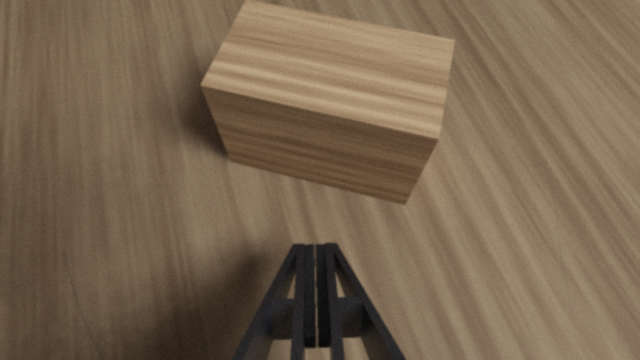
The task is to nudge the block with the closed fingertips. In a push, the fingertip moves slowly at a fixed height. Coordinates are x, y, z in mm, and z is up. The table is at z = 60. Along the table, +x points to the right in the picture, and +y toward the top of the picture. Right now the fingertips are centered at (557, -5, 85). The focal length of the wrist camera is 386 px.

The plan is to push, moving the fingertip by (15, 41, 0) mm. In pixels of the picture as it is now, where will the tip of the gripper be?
(364, 122)

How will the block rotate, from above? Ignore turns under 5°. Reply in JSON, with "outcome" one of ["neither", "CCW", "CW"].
{"outcome": "CCW"}
